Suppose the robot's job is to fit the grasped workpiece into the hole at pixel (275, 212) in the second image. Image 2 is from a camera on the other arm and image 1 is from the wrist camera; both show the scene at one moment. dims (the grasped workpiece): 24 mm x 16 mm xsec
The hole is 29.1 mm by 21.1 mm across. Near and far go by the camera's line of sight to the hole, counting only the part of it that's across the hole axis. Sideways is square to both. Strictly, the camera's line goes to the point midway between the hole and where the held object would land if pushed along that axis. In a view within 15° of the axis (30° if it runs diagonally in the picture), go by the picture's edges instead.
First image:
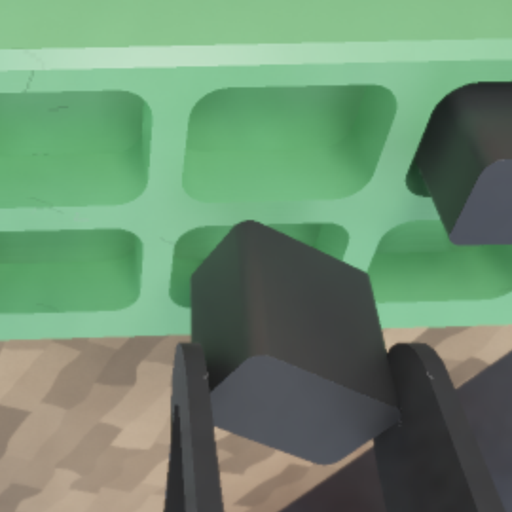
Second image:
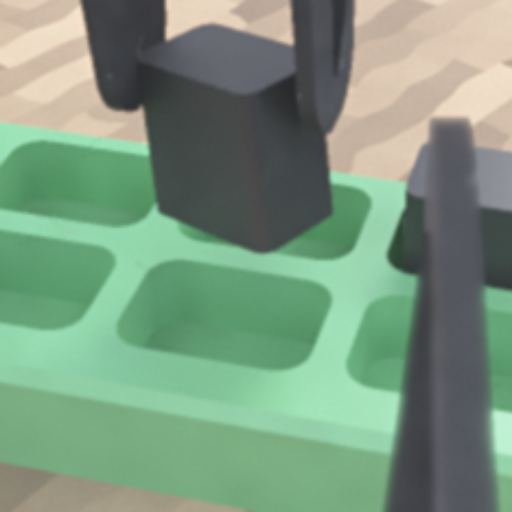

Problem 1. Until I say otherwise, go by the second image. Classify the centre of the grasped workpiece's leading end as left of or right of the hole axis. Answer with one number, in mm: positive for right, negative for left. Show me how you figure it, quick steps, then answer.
Leading end at (244, 210), hole at (275, 212)
Gap along the axis ≈ 11.4 mm
Pushed straight in, it lands at (246, 272)
Its miss has a component of 30.9 px left
Scale that way ≈ 6.4 px/mm
Offset = 30.9 / 6.4 = 4.8 mm
Answer: -4.8
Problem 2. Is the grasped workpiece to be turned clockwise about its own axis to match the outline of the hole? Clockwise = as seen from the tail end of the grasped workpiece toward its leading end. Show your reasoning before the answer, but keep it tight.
Across its leading end, its midline runs from (205, 233) to (281, 188)
Matched to the hole, that would run from (227, 238) to (260, 184)
So it's rolled about 27° clockwise
Answer: no
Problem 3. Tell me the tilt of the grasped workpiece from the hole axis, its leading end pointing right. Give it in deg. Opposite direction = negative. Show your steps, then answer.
Leading end at (244, 210)
20 mm back along its center line: (230, 88)
If it were straight, that would be at (241, 94)
The difference has a component of 11.3 px left
At about 7.07 px/mm, that's 11.3 / 7.07 = 1.6 mm
Its tail end leans asin(1.6 / 20) = 5° that way, so its leading end points right
Answer: 5
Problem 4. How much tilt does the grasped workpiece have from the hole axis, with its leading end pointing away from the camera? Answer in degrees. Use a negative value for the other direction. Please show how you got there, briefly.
Leading end at (244, 210)
20 mm back along its center line: (230, 88)
If it were straight, that would be at (241, 94)
The difference has a component of 7.1 px away from the camera
At about 3.57 px/mm, that's 7.1 / 3.57 = 2.0 mm
Its tail end leans asin(2.0 / 20) = 6° that way, so its leading end points toward the camera
Answer: -6
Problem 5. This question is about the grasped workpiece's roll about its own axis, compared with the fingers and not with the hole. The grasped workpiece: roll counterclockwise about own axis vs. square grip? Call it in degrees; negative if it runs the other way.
-27
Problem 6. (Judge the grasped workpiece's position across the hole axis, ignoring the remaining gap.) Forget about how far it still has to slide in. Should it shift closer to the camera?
No
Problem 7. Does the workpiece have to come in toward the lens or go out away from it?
out
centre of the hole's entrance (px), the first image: (285, 147)
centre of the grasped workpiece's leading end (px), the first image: (278, 280)
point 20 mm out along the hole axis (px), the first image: (313, 248)
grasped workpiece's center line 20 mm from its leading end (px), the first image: (291, 384)
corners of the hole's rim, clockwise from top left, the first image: (192, 88), (407, 83), (364, 198), (178, 203)
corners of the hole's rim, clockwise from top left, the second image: (210, 164), (378, 190), (347, 265), (168, 236)
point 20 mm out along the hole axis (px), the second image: (274, 106)
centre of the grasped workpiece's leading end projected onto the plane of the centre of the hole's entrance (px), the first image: (266, 226)
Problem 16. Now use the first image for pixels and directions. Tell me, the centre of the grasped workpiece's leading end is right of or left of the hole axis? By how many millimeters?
left, 5.6 mm
